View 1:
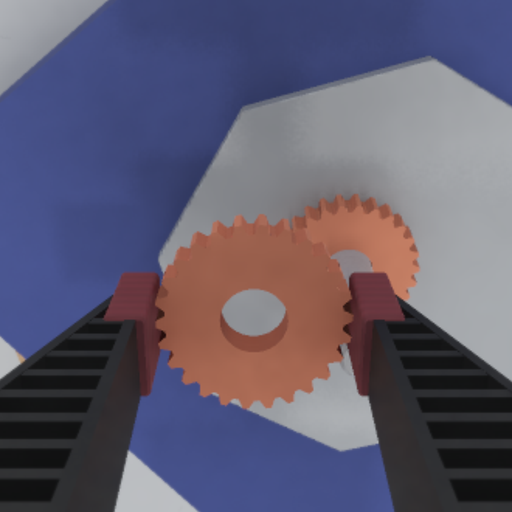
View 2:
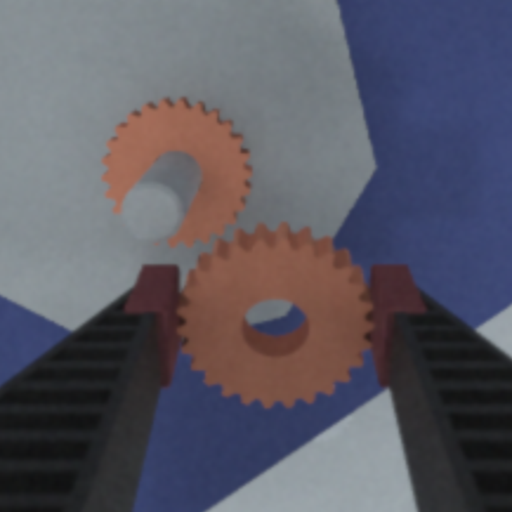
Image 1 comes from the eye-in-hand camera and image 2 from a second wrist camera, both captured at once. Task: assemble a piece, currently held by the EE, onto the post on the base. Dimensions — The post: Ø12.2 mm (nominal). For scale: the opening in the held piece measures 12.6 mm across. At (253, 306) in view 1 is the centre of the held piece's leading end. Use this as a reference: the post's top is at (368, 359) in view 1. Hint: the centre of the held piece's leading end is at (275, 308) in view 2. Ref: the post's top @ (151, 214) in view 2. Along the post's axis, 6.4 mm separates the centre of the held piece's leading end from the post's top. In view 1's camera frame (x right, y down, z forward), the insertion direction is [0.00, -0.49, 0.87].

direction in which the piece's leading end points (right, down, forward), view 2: [0.01, -0.46, 0.89]
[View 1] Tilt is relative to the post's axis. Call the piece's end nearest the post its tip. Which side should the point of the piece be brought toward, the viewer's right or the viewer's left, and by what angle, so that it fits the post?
The viewer's right, 2°
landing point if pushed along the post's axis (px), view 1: (253, 289)
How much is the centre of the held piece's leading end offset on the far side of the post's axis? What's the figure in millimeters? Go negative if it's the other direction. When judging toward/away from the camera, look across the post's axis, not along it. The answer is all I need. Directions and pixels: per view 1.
-20.4
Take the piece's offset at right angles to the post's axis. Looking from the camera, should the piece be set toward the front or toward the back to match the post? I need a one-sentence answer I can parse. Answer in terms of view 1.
It should be set toward the back.
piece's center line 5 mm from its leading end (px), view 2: (275, 321)
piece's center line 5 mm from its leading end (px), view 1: (253, 316)
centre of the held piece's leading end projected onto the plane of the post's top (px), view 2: (275, 296)
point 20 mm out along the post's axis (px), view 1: (382, 421)
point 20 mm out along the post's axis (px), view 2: (132, 242)
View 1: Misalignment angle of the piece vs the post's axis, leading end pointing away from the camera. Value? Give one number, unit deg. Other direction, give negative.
9
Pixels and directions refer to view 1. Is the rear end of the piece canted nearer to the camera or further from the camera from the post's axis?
nearer
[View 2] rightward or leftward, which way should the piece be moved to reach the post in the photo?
leftward
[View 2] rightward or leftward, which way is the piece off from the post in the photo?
rightward
